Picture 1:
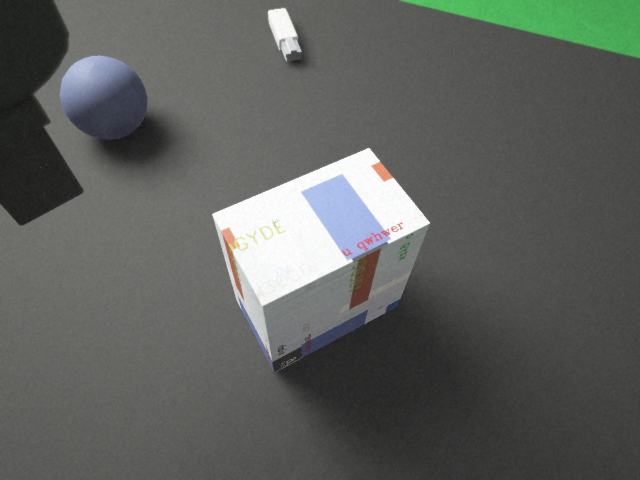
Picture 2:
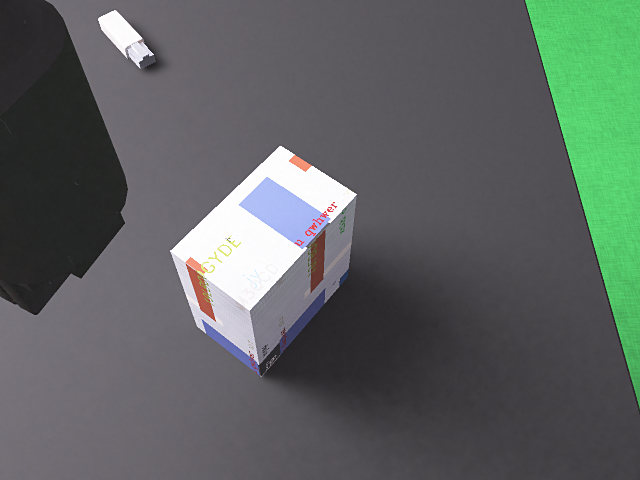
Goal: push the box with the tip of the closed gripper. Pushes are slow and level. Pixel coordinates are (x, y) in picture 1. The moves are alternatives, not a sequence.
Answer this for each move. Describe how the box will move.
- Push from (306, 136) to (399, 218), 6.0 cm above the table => It slides, and turns clockwise by about 45° (seen from above).
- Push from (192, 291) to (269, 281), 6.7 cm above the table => It slides, and turns counterclockwise by about 15° (seen from above).
